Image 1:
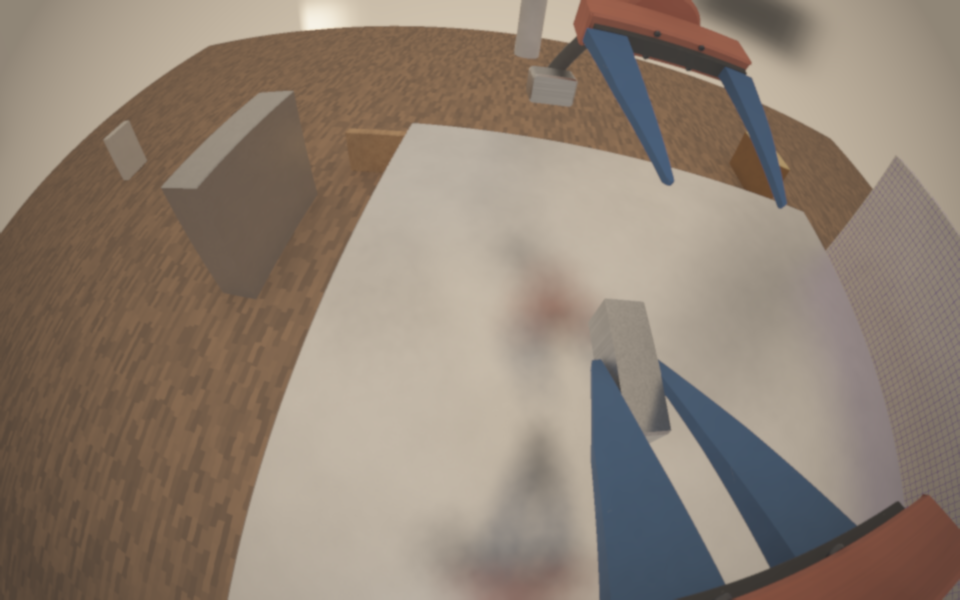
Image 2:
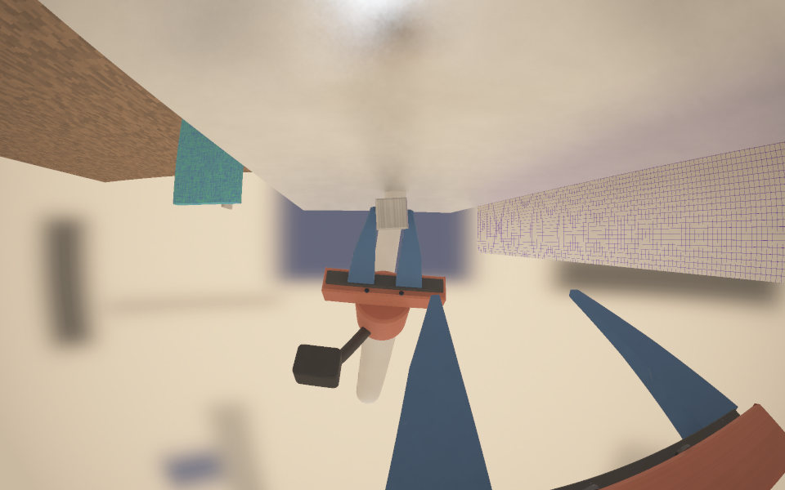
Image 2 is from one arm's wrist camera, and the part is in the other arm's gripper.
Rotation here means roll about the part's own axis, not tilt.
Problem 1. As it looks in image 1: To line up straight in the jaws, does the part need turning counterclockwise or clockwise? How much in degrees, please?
counterclockwise, 8 degrees
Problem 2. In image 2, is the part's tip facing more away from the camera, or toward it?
toward
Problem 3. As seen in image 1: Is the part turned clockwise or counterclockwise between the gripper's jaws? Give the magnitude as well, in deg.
clockwise, 8 degrees
